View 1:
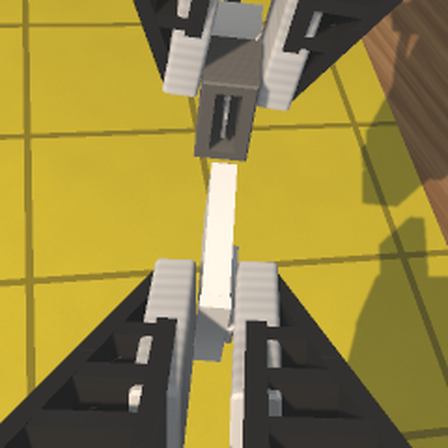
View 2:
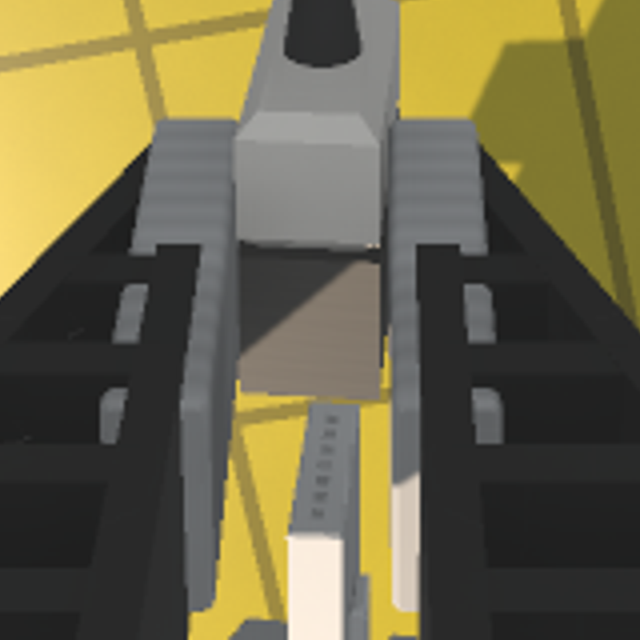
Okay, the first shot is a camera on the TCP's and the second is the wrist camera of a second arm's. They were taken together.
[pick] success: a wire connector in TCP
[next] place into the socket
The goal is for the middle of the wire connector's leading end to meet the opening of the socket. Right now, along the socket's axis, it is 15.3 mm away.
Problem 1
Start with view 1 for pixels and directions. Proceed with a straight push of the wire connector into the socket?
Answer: Yes. It's lined up and straight, so push it straight in.
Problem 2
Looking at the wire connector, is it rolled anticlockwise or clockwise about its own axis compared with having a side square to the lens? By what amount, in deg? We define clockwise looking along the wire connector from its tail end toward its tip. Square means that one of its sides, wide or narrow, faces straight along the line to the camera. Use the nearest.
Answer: clockwise, 2.8 degrees
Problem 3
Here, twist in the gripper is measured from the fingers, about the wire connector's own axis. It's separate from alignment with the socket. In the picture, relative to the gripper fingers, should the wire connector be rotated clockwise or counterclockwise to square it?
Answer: It should be rotated counterclockwise.
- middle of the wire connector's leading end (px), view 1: (220, 189)
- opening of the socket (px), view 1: (225, 124)
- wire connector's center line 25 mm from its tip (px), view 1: (211, 314)
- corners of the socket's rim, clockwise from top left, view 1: (215, 93), (243, 96), (233, 153), (208, 150)
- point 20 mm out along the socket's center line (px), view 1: (219, 211)
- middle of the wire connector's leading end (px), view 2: (325, 464)
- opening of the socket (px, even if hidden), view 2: (324, 310)
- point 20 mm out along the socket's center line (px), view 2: (325, 511)
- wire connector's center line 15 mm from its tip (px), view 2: (326, 609)
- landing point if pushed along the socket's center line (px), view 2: (324, 309)
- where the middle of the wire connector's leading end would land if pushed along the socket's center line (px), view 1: (224, 124)
